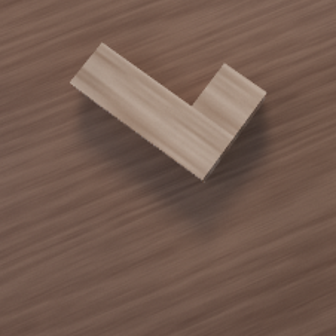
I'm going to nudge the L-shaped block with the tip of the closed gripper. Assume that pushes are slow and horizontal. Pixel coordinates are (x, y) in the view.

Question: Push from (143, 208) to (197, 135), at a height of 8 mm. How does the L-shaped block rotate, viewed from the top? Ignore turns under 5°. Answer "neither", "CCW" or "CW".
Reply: CCW
